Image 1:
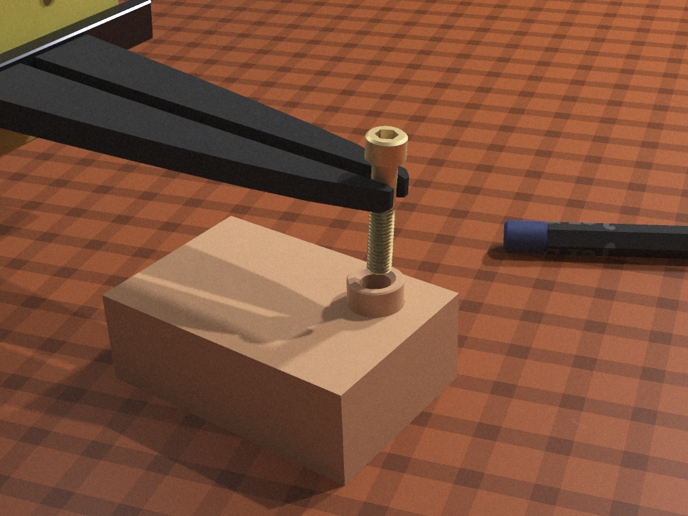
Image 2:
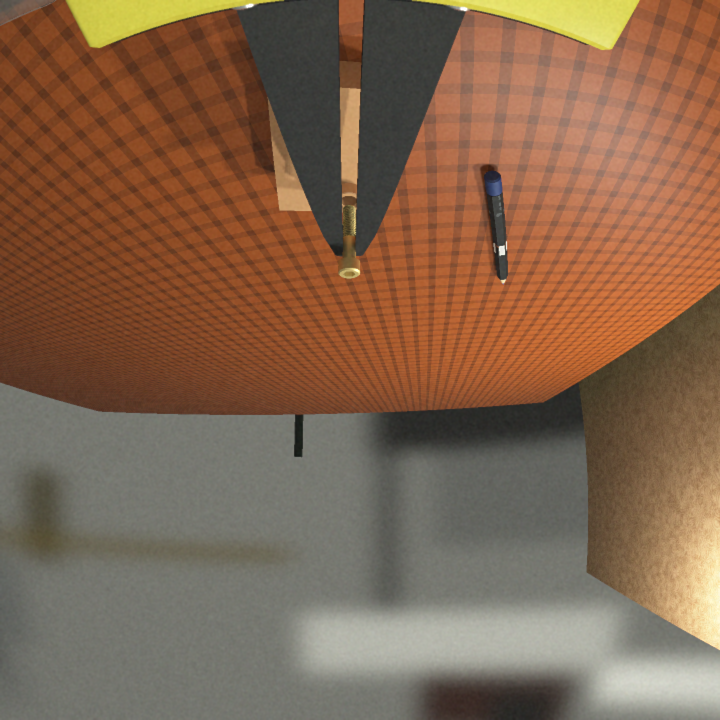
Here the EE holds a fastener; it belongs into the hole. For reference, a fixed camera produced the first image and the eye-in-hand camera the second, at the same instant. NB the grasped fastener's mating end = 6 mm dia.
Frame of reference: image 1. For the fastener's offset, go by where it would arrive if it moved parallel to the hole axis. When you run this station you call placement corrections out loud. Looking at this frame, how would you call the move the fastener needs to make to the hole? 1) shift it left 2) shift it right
1
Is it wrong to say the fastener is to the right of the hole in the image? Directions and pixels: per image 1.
No
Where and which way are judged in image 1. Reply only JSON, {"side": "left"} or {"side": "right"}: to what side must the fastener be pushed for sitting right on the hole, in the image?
{"side": "left"}
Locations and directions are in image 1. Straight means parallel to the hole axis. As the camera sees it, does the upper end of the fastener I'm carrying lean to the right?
Yes
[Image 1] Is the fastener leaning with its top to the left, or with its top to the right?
Top to the right
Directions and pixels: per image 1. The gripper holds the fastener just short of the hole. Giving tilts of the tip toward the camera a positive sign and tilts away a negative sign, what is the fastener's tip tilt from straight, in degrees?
-2°
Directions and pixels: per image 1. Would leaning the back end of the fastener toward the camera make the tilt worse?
Yes
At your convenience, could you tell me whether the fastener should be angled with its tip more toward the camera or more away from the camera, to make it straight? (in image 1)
Toward
